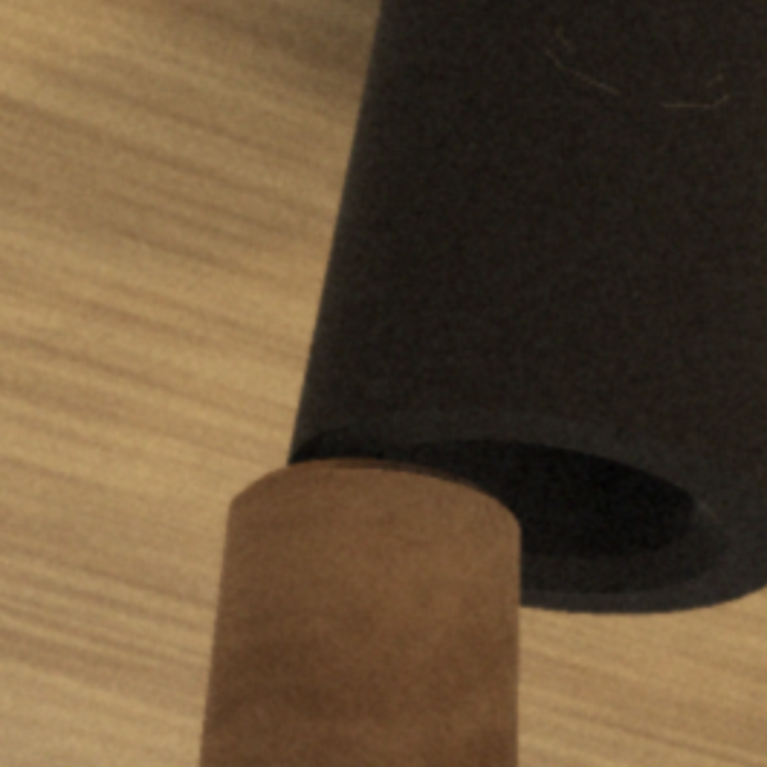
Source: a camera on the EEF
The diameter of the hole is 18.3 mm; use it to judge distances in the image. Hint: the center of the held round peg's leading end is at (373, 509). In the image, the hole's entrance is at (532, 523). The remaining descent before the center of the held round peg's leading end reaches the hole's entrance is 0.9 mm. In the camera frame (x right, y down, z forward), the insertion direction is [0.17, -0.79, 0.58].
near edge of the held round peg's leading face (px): (375, 459)
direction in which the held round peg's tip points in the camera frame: [0.07, -0.81, 0.59]
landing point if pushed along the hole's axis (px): (376, 494)
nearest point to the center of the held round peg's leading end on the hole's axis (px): (530, 538)
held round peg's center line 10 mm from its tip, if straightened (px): (343, 688)
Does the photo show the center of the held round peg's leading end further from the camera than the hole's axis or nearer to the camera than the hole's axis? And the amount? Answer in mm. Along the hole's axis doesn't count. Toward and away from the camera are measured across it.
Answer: nearer, 0.4 mm
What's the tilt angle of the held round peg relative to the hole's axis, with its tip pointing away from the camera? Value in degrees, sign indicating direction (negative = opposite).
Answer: 0
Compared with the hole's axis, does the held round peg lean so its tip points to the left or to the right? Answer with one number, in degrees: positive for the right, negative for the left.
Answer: -6
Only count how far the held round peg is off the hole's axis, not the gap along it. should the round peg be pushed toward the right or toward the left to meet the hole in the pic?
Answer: toward the right
